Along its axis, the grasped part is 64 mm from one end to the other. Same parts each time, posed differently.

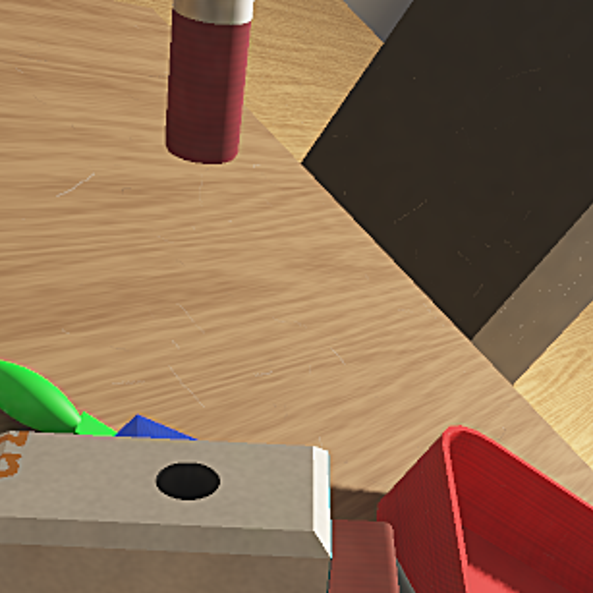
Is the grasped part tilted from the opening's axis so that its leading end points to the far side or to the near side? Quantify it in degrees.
Near side, 1°
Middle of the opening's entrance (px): [188, 480]

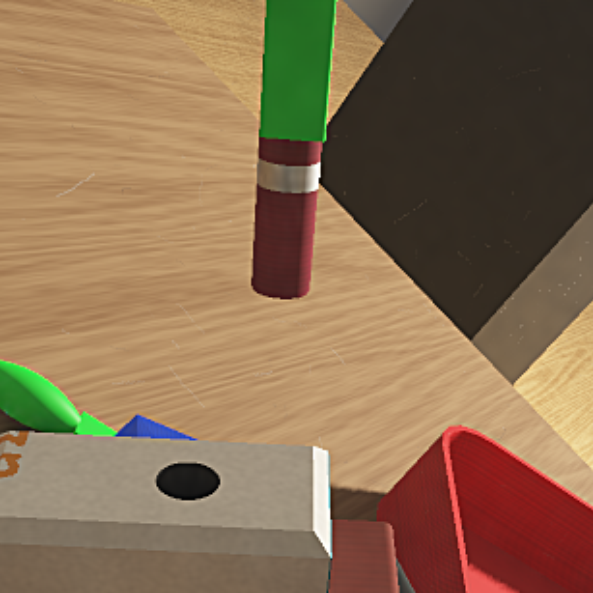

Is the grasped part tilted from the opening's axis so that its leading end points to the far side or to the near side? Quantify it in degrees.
Near side, 9°
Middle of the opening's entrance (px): [188, 480]
